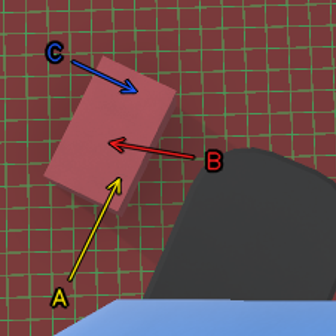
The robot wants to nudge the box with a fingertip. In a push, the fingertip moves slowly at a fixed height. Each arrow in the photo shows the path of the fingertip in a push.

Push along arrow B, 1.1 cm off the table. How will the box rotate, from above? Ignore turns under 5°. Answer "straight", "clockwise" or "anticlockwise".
straight

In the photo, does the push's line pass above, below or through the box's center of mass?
Through it

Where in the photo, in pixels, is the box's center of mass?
(112, 139)

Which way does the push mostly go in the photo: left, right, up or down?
left

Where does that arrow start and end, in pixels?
From (193, 157) to (111, 143)
